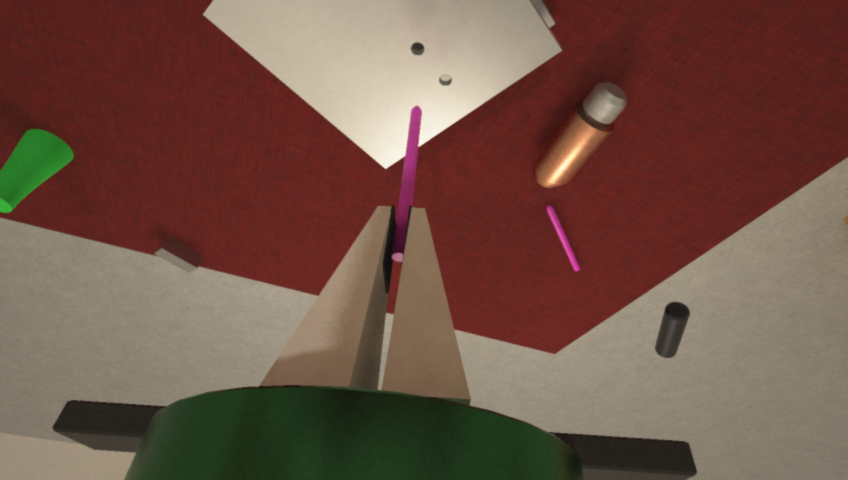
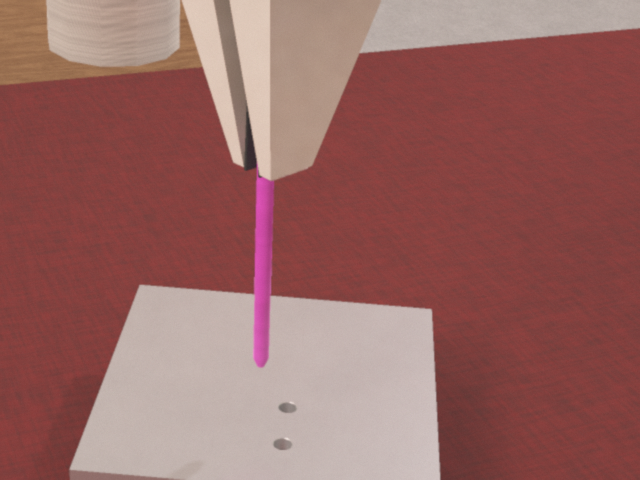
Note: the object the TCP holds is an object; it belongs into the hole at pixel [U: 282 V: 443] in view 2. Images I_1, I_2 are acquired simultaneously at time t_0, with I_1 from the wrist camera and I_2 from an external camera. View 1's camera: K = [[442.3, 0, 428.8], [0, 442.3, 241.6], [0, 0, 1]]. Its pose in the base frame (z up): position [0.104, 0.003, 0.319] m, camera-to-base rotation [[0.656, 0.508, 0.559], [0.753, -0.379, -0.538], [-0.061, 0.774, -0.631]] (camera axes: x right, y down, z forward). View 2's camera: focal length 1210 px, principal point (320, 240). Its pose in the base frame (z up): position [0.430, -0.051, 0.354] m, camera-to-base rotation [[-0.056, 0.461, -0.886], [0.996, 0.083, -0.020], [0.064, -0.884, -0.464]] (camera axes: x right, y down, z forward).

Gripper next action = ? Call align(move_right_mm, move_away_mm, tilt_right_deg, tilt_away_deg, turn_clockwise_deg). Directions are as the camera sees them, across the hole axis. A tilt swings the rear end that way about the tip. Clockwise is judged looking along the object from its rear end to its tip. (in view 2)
align(6.9, -6.9, 1, 2, 0)
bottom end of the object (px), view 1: (417, 107)
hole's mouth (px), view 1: (445, 80)
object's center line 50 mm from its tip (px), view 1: (404, 209)
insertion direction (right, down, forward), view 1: [0.06, -0.77, 0.63]
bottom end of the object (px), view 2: (260, 365)
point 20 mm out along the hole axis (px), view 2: (286, 380)
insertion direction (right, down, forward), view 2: [-0.06, 0.88, 0.46]
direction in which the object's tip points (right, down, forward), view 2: [-0.04, 0.87, 0.49]
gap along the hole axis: 19.6 mm
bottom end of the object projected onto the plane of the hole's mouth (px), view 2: (257, 426)
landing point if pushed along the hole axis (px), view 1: (420, 79)
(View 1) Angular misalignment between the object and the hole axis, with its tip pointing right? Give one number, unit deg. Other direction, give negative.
-0.5
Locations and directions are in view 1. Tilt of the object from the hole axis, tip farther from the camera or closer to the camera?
closer
